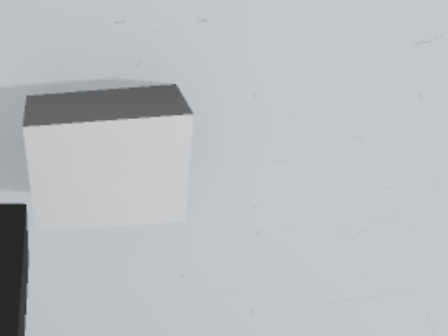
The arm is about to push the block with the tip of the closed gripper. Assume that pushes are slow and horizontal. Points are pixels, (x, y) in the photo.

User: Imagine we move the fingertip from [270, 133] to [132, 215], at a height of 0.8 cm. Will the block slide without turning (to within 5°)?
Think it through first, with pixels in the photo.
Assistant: In the photo, it goes mostly left.
The center of mass is at [105, 158]. Projected to the push's height, it's at [104, 154].
The push's line passes below the center of mass.
Pushing left, below the center of mass, turns it clockwise.
Answer: No.
